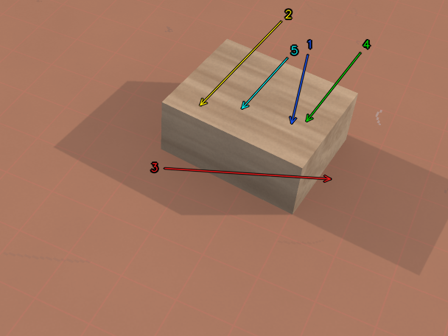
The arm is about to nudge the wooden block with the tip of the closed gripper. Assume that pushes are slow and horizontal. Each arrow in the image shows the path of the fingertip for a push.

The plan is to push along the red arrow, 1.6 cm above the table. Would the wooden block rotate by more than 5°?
Yes
